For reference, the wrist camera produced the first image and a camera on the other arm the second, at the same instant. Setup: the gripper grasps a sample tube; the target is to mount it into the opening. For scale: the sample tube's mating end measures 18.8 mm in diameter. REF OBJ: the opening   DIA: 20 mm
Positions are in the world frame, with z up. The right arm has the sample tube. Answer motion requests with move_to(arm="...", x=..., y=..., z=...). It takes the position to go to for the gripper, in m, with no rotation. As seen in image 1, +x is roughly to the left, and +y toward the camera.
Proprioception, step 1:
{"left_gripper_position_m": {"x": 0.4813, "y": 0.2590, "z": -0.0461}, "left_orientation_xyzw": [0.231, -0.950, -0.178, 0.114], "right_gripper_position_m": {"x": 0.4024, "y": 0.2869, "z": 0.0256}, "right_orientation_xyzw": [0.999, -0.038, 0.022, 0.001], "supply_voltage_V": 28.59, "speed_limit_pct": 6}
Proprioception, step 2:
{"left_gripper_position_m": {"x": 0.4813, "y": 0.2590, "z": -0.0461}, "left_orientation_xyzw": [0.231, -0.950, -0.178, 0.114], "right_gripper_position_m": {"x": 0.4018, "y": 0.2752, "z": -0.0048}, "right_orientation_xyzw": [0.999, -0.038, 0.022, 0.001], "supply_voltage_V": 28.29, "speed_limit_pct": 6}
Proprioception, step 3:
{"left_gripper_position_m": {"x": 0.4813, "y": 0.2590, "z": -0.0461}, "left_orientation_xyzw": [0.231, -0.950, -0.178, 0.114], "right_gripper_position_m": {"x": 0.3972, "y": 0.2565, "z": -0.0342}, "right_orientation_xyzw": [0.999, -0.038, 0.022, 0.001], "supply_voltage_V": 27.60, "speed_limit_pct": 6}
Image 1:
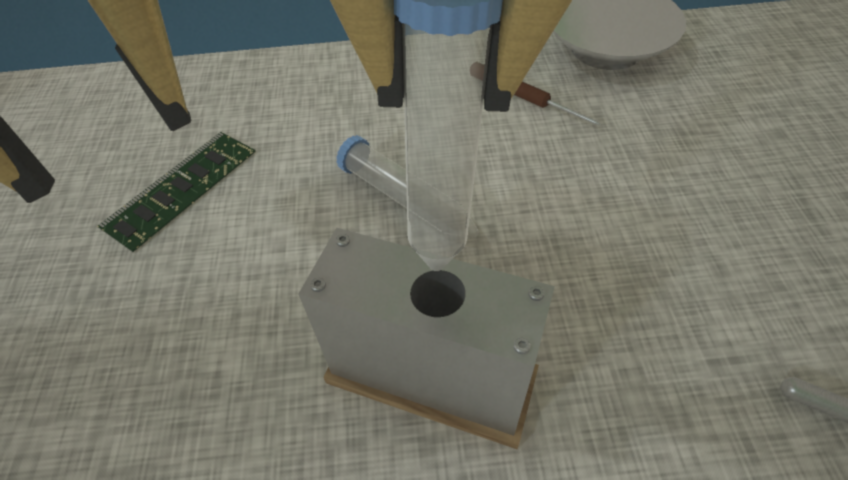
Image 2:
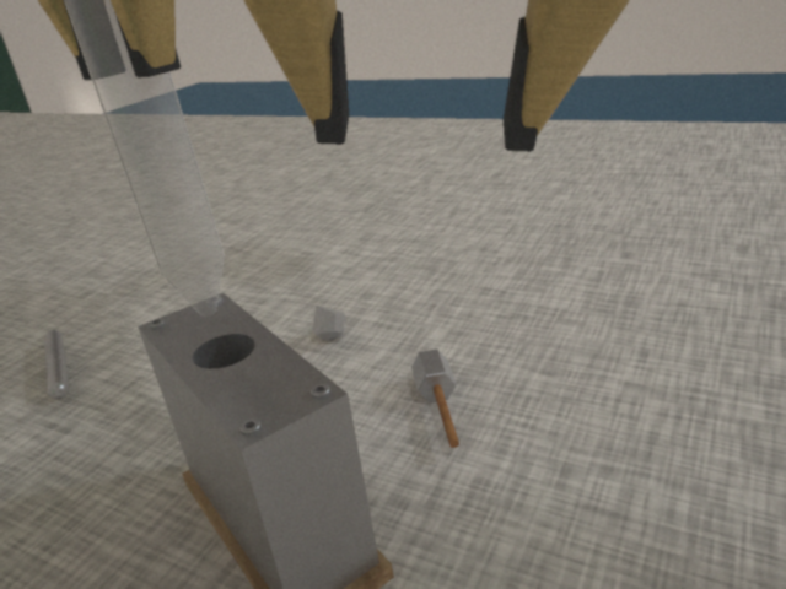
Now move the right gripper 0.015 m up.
move_to(arm="right", x=0.3972, y=0.2565, z=-0.0192)
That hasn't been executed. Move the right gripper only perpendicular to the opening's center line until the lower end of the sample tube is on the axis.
move_to(arm="right", x=0.3970, y=0.2581, z=-0.0342)
